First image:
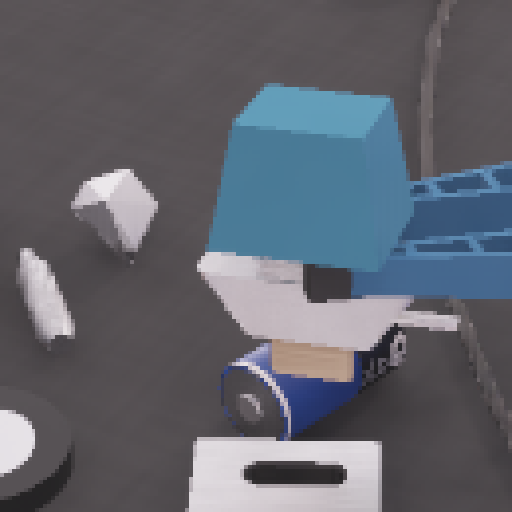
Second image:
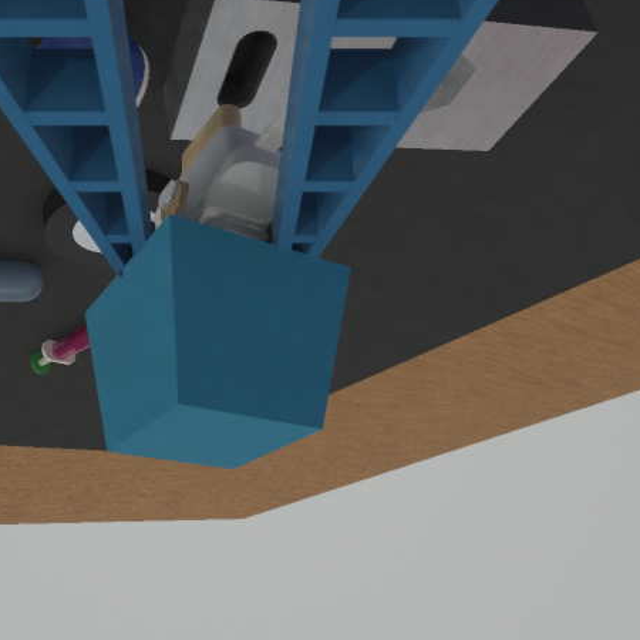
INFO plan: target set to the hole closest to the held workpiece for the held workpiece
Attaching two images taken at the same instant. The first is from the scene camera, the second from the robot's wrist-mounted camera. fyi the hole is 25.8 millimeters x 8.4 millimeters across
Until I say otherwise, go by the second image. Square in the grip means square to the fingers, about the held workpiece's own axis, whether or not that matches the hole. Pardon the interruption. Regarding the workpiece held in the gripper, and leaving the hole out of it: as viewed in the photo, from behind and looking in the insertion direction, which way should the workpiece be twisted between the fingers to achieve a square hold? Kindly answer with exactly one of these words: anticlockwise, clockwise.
anticlockwise
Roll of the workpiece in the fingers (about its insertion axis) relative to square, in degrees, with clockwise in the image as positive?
28°
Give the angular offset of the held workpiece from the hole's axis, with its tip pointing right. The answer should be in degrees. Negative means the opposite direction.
9
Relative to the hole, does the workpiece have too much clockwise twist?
Yes.
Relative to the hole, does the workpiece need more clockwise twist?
No.
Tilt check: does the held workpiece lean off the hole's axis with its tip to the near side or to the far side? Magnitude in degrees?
Far side, 4°
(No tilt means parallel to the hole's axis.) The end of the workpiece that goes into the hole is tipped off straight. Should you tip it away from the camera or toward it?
toward
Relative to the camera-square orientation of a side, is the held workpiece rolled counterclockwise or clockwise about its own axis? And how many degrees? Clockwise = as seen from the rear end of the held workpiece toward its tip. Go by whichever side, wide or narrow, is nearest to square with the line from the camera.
Clockwise, 28°
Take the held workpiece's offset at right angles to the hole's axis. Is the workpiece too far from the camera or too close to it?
Too close to the camera, by 9 mm.
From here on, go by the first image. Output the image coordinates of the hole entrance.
(294, 473)
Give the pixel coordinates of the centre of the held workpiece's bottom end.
(312, 373)
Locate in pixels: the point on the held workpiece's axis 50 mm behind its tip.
(313, 195)
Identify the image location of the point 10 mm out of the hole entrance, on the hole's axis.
(294, 444)
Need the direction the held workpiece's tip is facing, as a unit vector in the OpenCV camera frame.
[-0.04, 0.88, 0.48]
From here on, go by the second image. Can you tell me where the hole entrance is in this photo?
(245, 73)
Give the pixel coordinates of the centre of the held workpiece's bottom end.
(210, 133)
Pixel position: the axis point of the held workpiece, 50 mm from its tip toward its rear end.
(209, 332)
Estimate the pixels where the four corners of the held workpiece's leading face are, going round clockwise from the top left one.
(223, 101), (242, 109), (198, 162), (180, 156)
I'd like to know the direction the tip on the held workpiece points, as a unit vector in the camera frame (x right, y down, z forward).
[0.00, -0.91, 0.41]
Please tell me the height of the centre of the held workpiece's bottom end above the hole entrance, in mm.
23 mm
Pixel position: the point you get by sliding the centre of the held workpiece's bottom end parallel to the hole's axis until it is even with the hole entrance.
(195, 57)
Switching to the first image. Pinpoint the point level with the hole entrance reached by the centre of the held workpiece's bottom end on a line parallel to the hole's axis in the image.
(312, 440)
